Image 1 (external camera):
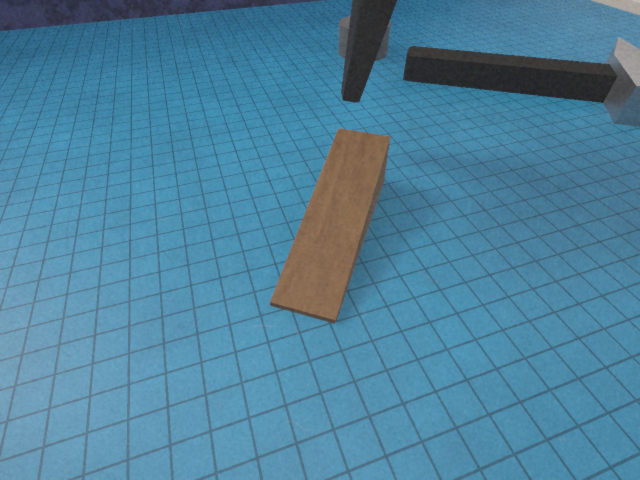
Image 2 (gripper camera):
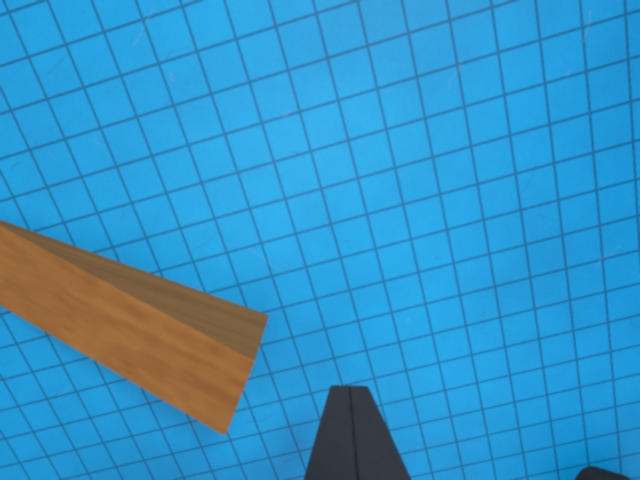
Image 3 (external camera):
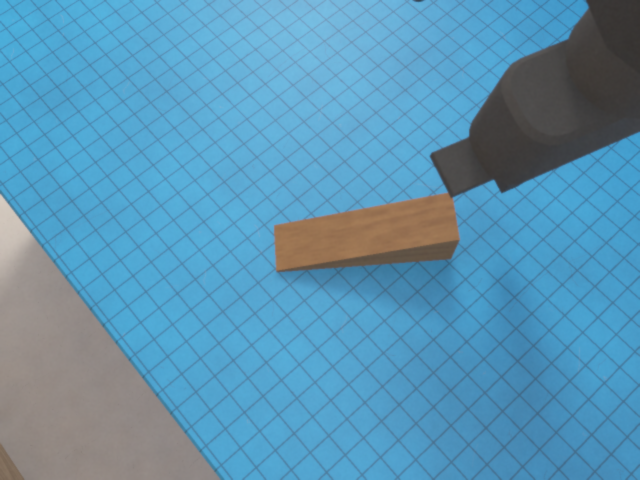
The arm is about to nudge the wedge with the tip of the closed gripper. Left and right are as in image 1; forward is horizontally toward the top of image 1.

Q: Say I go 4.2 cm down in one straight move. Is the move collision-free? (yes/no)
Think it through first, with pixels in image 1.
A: Path of the gripper's tip: (349, 98) to (346, 154)
Height above the table: 3.7 cm to -0.5 cm
After 3.7 cm, a finger hits the table at (353, 151).
Answer: no
